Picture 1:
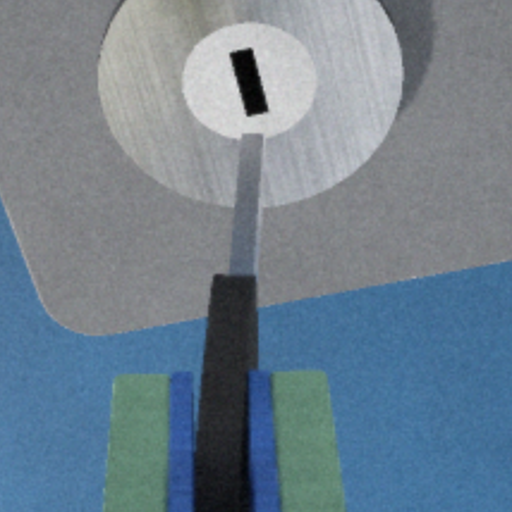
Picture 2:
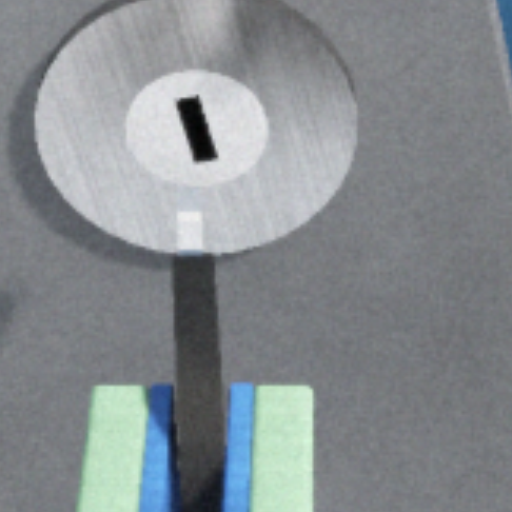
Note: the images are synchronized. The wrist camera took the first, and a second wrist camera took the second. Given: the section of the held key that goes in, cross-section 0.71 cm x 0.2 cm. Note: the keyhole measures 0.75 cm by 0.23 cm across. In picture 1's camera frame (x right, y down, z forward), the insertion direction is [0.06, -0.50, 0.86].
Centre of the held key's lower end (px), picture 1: (254, 142)
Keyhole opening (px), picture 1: (249, 82)
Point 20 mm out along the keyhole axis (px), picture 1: (253, 194)
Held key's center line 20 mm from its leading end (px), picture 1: (242, 301)
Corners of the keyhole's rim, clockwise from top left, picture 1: (228, 52), (252, 47), (269, 112), (246, 116)
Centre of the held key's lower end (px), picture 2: (188, 196)
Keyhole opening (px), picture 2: (196, 129)
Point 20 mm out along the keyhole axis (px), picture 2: (187, 271)
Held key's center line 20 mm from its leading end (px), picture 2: (194, 321)
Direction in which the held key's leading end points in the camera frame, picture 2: [-0.09, -0.35, 0.93]
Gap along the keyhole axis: 10.5 mm
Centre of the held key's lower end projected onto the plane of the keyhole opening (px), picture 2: (193, 125)
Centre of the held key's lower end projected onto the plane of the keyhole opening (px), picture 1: (252, 86)

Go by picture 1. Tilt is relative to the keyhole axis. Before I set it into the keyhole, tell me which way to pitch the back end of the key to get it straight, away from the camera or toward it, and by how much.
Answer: Toward the camera by 9.2°

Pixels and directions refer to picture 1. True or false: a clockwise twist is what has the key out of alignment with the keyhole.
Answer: True

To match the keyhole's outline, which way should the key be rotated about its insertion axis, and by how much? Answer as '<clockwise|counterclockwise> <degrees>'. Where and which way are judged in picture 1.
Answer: counterclockwise 12.5

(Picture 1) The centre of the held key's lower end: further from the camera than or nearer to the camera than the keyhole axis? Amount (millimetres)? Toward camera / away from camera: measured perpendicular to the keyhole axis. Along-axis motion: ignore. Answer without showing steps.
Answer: Further, 0.5 mm

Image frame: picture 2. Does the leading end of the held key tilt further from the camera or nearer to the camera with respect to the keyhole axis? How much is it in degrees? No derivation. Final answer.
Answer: Further, 9.6 degrees

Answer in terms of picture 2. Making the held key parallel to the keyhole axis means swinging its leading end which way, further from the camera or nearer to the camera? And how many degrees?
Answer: Nearer, 9.6 degrees
